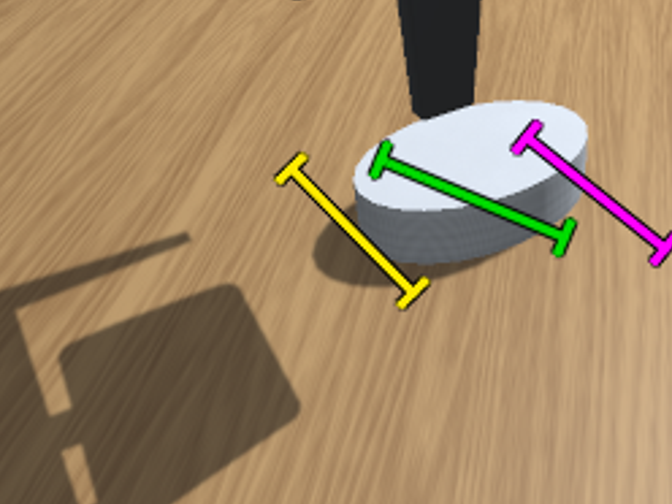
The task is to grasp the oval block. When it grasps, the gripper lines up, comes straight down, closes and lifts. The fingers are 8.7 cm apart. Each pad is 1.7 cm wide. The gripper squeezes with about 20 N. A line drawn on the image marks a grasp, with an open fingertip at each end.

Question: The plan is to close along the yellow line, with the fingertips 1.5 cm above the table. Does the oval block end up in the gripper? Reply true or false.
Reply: false
